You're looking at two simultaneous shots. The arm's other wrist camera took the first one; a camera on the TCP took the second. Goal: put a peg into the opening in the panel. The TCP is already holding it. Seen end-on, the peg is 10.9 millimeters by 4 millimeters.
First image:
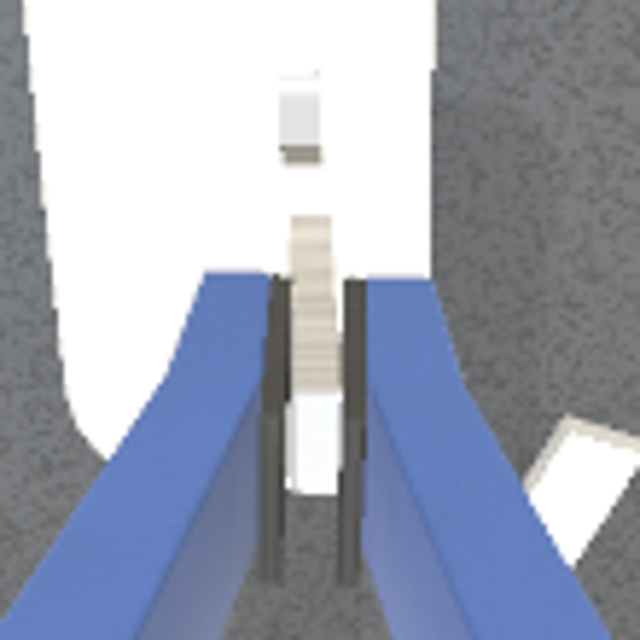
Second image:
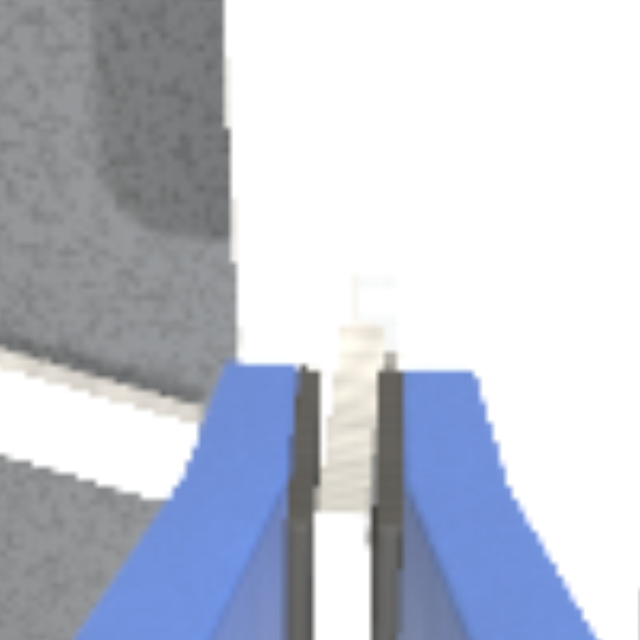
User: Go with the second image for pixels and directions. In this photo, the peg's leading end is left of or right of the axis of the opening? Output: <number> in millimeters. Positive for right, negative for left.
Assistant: -1

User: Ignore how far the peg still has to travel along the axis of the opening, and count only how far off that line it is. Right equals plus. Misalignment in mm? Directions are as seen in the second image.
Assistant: -1 mm

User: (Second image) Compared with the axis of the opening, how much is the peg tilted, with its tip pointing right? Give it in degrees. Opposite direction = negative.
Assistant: 0

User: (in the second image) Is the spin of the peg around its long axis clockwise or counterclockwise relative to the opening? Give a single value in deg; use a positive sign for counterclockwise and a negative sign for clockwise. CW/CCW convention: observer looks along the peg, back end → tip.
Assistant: -3

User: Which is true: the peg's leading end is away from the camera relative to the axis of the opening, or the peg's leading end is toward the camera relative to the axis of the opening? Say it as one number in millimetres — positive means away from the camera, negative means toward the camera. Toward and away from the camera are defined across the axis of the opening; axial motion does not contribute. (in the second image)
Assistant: -6

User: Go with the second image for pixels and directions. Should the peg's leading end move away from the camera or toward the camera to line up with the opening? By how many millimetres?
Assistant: 6 mm away
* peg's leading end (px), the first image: (308, 261)
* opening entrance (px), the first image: (300, 119)
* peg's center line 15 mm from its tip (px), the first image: (312, 348)
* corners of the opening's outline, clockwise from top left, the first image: (278, 72), (319, 71), (321, 164), (281, 165)
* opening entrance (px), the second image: (377, 324)
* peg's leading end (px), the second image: (361, 376)
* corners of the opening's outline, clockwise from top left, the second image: (354, 275), (398, 275), (399, 373), (356, 372)
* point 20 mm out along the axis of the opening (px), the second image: (365, 432)
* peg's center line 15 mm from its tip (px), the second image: (350, 468)
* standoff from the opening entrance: 19 mm
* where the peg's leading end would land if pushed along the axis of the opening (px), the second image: (373, 274)
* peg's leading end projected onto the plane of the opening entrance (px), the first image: (304, 165)

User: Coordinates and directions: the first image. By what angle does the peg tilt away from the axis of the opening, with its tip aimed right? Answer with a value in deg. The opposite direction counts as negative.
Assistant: 0

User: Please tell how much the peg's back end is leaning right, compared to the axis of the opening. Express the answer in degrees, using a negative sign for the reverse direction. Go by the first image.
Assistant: 0
